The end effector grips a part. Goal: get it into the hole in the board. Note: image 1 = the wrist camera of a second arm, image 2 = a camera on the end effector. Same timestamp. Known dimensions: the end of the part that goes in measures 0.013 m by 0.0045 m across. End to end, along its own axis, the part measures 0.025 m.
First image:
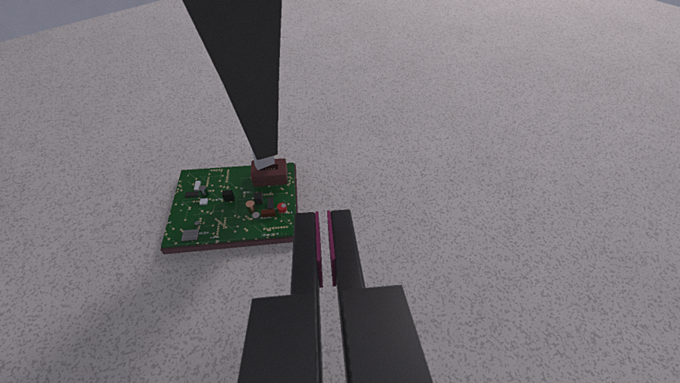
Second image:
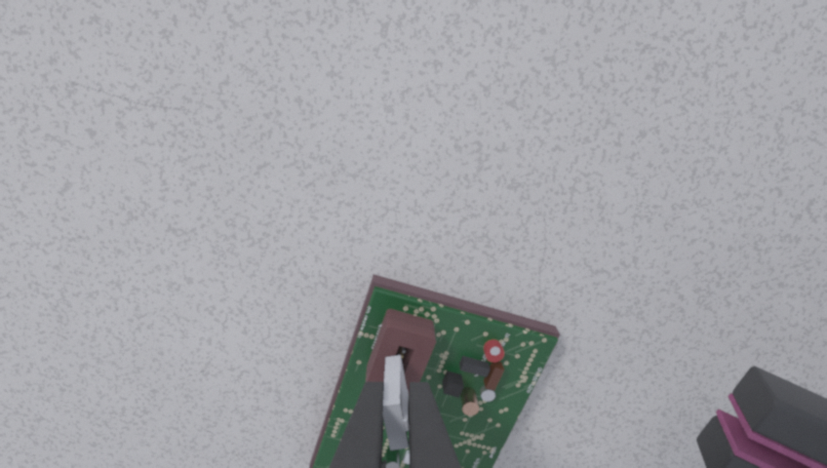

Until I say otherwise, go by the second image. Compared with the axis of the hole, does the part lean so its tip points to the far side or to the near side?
far side

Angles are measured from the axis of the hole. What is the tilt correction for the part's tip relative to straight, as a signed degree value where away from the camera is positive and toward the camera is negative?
-3°

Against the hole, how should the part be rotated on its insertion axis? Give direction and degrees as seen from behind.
Clockwise 27°

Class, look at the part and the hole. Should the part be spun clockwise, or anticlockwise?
clockwise

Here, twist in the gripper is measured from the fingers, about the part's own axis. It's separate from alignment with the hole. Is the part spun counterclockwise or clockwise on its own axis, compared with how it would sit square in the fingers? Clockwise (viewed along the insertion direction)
counterclockwise

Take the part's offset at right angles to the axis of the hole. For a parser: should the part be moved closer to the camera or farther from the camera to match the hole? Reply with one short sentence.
It should be moved closer to the camera.

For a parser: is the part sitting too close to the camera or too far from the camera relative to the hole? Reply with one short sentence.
It is too far from the camera.
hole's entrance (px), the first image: (268, 167)
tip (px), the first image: (265, 165)
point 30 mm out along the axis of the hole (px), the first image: (261, 135)
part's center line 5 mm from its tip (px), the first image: (264, 159)
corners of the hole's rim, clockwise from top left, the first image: (258, 165), (278, 164), (277, 169), (258, 170)
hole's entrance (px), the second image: (399, 364)
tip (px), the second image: (396, 373)
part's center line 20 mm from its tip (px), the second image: (395, 415)
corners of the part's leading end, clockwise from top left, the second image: (386, 356), (400, 354), (407, 390), (393, 391)
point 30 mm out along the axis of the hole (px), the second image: (400, 434)
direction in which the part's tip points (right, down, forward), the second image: [0.00, -0.33, 0.94]
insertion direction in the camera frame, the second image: [-0.01, -0.38, 0.92]
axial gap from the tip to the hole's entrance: 2.1 mm
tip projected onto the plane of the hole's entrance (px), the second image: (396, 369)
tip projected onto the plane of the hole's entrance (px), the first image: (265, 167)
